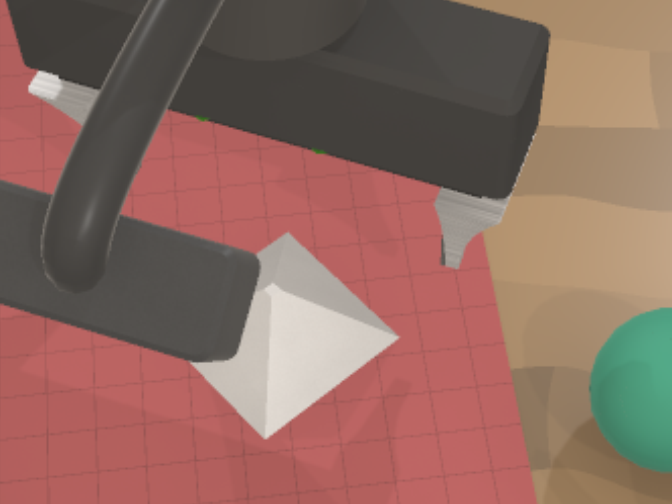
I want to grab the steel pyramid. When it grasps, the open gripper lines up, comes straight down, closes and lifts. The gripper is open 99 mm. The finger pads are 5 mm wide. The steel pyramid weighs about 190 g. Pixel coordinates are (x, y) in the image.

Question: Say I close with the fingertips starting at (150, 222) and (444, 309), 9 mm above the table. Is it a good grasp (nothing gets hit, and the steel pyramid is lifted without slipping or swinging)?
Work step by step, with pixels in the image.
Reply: Way in: clear.
The fingers overlap it by 3 mm from their tips.
They meet a corner or a slope.
That's too steep for friction to hold.
Answer: No.
